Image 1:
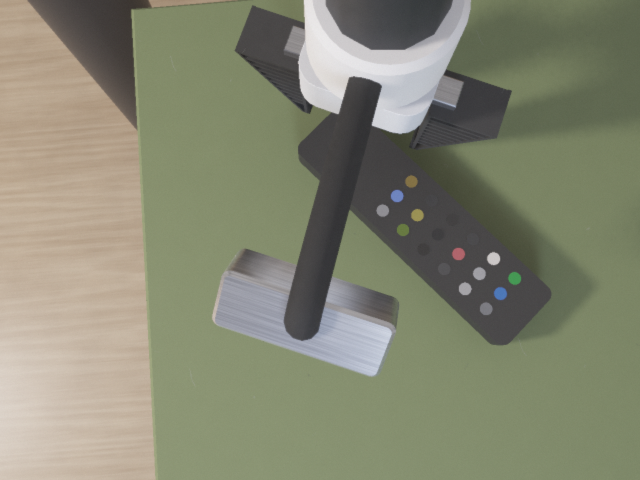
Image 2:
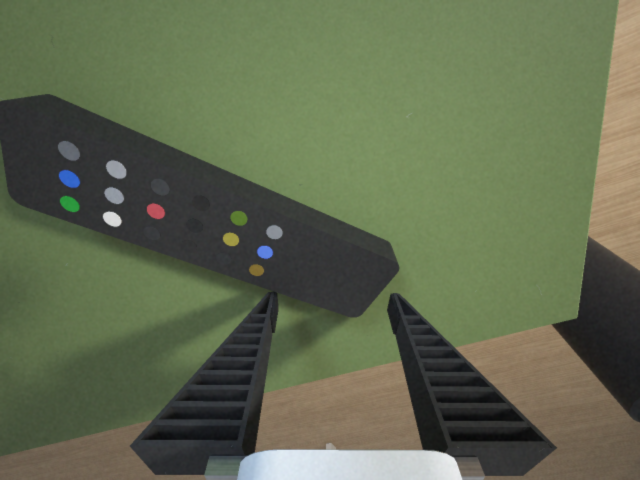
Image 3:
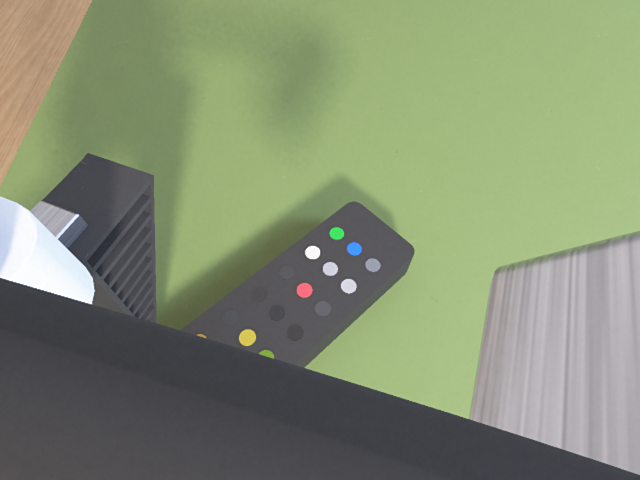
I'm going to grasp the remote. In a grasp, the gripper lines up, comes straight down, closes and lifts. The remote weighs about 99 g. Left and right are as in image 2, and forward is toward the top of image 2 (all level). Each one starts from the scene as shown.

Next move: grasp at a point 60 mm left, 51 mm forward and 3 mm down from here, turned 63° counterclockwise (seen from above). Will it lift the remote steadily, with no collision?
Yes

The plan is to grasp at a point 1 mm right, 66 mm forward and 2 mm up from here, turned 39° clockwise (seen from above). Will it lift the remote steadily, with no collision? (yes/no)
no

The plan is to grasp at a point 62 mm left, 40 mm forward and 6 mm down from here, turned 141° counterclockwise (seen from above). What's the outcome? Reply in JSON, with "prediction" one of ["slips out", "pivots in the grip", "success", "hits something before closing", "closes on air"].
{"prediction": "hits something before closing"}

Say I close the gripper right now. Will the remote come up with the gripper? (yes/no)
no

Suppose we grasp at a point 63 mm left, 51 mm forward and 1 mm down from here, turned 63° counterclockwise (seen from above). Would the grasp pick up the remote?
Yes.

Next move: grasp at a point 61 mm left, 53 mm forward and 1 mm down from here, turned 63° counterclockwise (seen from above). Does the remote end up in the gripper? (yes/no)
yes
